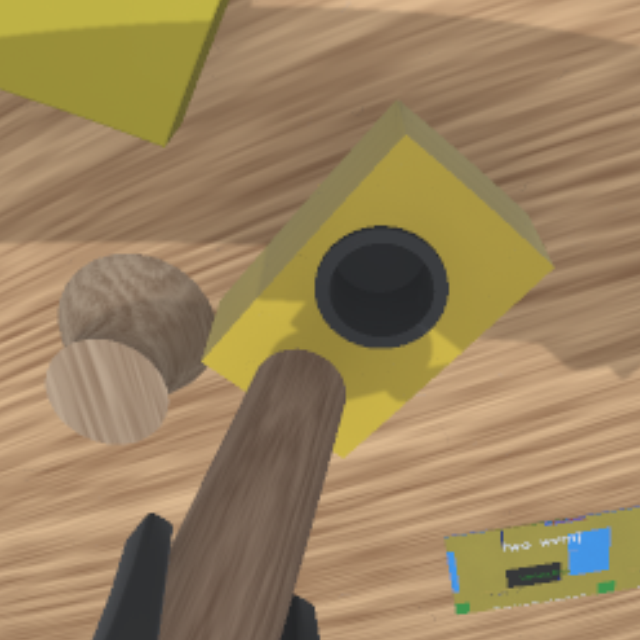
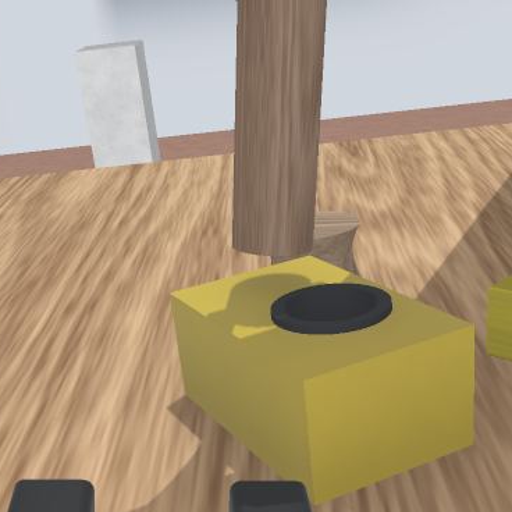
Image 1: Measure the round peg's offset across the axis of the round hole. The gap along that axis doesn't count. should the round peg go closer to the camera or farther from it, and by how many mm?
closer to the camera, 28.1 mm
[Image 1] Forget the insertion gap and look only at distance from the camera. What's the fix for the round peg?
Move it toward the camera.
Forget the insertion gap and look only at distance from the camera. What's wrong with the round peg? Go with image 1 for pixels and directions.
Too far from the camera.
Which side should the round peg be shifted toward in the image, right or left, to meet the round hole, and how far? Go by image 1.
Right, 22.5 mm
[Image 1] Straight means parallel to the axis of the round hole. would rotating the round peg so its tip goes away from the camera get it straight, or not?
no
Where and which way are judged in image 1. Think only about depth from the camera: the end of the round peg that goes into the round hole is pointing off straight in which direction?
Away from the camera
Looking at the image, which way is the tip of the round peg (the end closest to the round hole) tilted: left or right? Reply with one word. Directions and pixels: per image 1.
right
